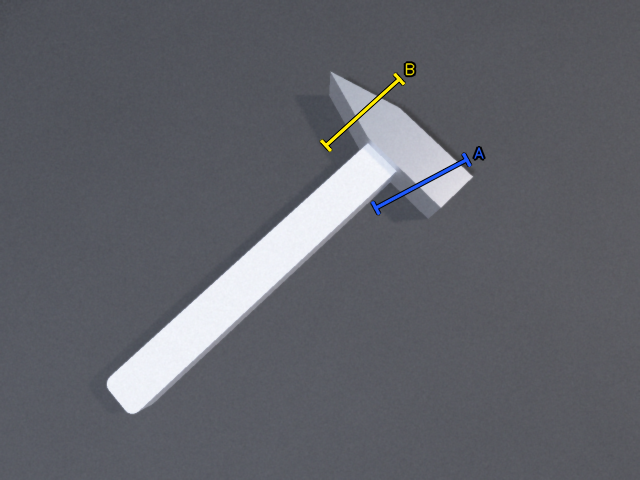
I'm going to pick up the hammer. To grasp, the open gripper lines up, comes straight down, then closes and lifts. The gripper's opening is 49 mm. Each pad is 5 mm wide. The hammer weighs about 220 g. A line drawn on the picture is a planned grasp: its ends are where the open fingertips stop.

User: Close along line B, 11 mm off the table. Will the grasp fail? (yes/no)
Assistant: no
